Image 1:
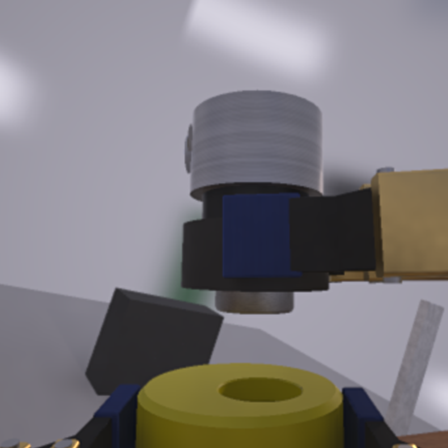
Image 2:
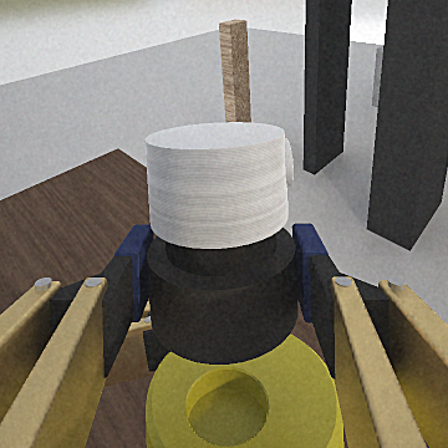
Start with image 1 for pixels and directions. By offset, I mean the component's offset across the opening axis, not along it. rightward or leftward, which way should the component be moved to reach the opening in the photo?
rightward
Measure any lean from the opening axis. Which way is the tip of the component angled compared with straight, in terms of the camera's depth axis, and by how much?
Away from the camera, 2°
